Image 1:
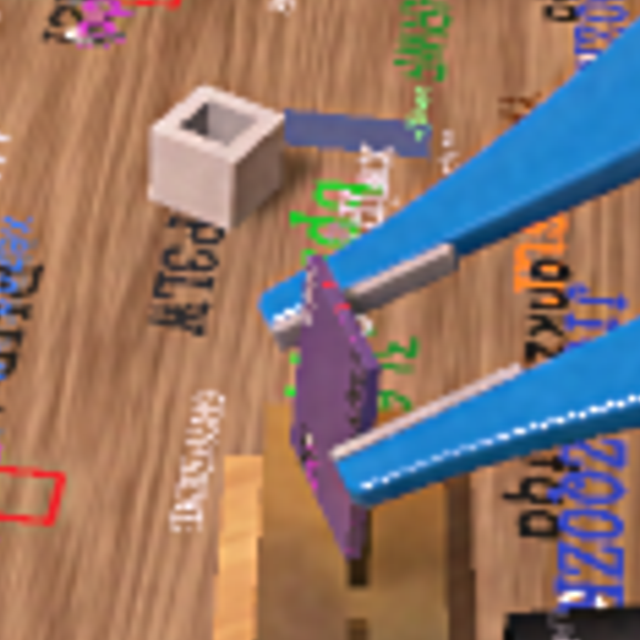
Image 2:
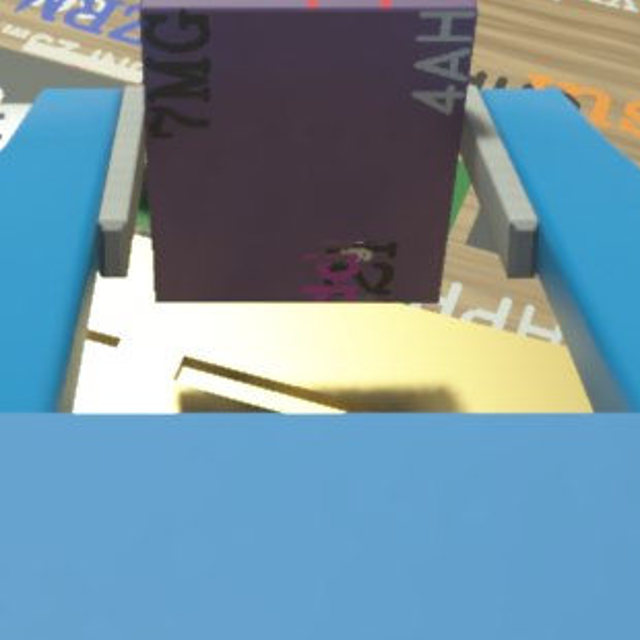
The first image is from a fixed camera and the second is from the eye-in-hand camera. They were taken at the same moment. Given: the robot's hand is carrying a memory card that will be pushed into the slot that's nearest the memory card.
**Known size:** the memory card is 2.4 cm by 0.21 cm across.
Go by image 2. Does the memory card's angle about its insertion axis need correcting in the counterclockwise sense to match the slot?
No.

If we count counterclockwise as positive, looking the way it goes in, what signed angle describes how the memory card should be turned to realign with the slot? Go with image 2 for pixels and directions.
-19°

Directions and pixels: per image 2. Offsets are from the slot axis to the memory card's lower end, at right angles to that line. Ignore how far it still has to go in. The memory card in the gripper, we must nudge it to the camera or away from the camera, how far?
To the camera, 6 mm.

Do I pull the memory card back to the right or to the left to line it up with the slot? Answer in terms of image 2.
right

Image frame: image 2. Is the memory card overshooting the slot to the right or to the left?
left

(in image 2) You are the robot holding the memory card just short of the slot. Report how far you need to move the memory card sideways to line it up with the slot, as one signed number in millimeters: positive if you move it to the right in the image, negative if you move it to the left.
+2 mm
